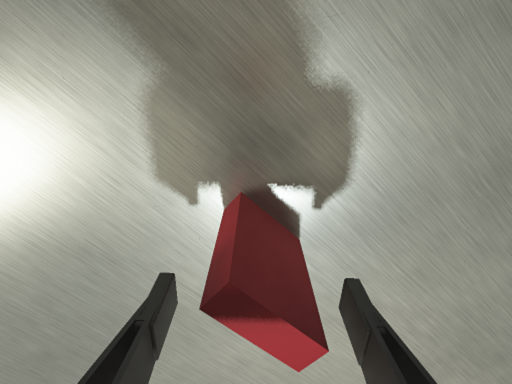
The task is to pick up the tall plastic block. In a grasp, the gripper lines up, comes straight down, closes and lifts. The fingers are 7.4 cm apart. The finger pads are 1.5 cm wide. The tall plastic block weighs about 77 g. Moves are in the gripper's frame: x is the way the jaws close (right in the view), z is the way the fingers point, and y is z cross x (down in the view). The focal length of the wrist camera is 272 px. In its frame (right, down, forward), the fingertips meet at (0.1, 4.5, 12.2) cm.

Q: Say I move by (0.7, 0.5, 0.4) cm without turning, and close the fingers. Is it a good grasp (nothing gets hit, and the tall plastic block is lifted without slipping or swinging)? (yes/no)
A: yes

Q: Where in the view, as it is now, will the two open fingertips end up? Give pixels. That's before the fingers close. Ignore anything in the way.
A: (195, 291) and (352, 296)

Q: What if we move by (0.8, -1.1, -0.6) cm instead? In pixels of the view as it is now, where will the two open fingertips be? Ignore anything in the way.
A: (189, 278) and (368, 283)

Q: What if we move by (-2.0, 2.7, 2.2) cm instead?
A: (154, 297) and (286, 301)

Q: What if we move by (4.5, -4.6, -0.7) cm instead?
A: (286, 205) and (488, 212)

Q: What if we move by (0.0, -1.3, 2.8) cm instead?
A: (189, 230) and (329, 234)
